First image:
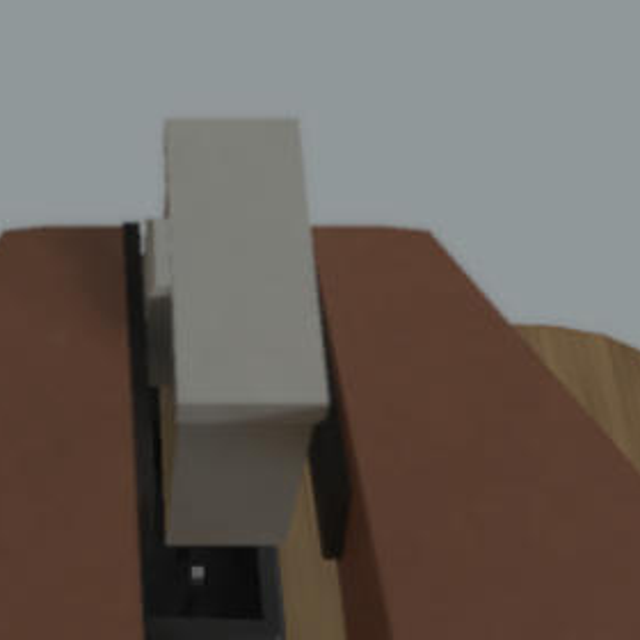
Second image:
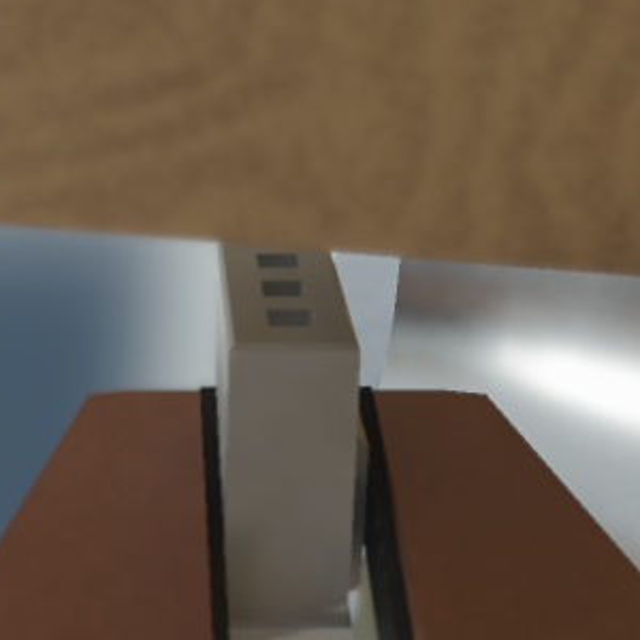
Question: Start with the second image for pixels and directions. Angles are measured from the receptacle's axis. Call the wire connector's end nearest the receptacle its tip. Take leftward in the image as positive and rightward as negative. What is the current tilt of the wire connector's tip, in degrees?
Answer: 6°

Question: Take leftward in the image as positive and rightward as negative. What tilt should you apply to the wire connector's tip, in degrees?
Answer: -6°

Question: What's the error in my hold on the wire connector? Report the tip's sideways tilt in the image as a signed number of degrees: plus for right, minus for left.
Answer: -6°

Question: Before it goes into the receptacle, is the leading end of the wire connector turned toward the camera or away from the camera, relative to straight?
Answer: away

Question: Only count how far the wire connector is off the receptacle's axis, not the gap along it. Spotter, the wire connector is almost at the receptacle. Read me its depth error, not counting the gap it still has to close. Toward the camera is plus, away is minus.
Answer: -1 mm
